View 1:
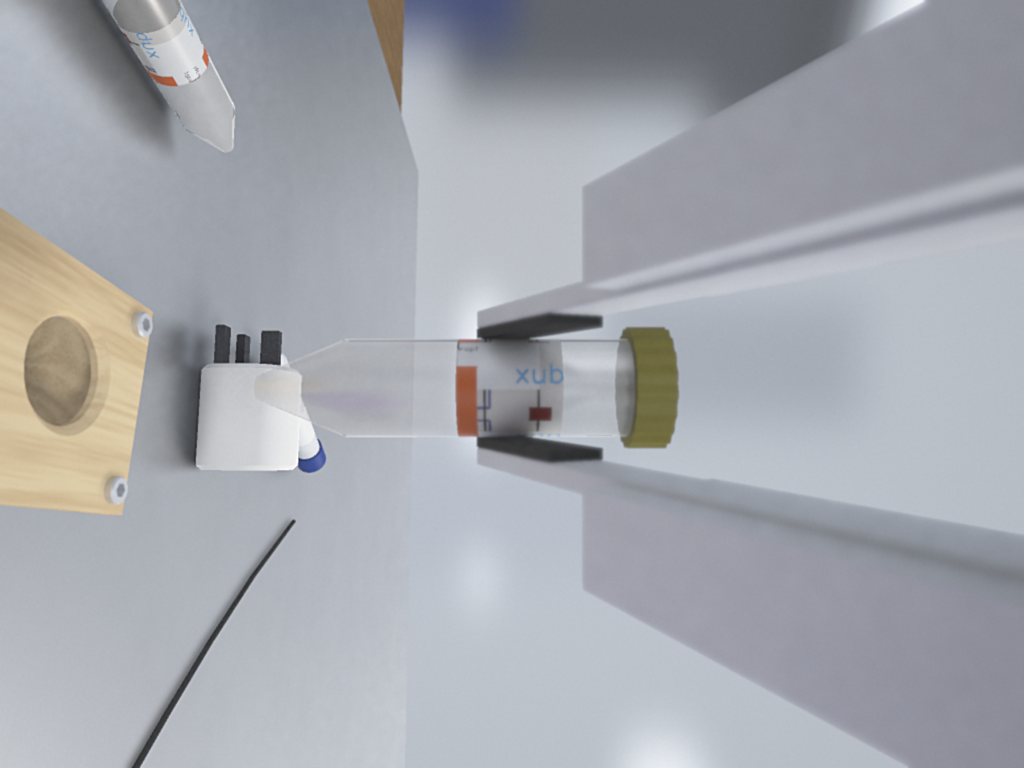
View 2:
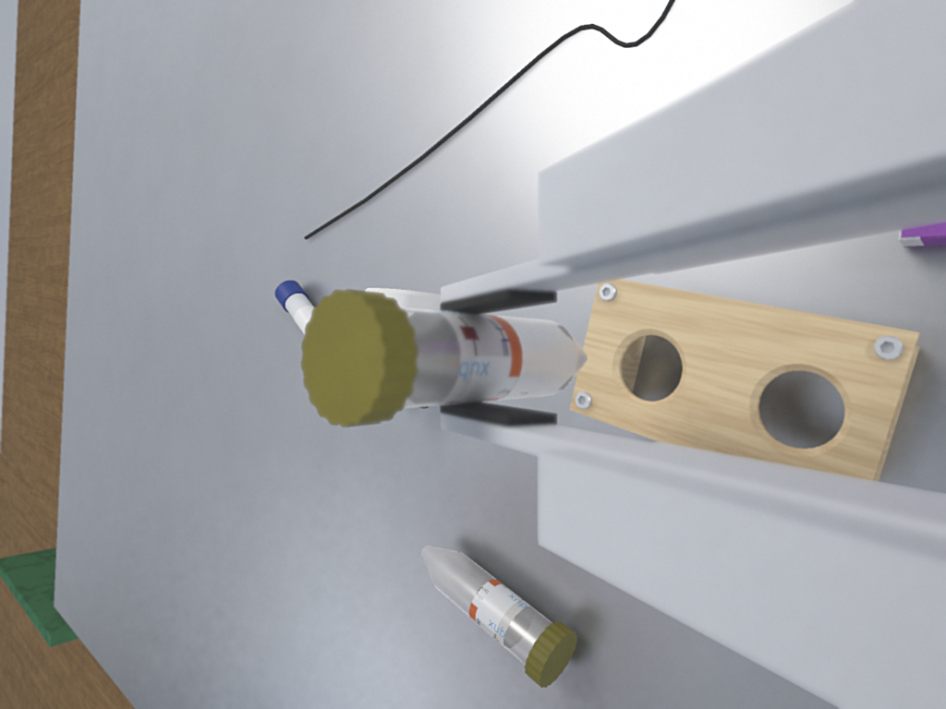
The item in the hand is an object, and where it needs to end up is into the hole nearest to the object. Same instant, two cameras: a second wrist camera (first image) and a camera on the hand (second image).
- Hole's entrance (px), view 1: (71, 371)
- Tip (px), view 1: (258, 387)
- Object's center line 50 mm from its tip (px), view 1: (485, 387)
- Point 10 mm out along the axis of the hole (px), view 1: (118, 371)
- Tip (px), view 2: (579, 357)
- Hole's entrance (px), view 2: (647, 368)
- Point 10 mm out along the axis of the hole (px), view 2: (634, 368)
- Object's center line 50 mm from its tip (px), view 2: (472, 358)
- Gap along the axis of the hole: 38.0 mm
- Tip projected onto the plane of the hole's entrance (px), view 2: (635, 358)
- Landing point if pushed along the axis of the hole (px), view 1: (85, 386)
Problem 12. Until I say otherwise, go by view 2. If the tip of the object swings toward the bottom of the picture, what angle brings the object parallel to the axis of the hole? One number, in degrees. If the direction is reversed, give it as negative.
1
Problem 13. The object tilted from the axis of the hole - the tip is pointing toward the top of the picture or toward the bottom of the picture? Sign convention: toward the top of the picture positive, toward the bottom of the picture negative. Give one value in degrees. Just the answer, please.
1
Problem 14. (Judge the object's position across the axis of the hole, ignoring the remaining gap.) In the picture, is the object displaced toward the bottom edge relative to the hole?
No
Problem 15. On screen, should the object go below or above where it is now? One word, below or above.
below
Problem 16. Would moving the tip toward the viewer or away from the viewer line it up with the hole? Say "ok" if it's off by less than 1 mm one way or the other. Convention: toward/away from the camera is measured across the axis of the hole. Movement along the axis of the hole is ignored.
Toward
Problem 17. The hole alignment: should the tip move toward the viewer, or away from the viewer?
Toward
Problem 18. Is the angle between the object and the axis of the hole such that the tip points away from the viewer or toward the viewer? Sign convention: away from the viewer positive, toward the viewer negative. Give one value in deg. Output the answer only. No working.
0
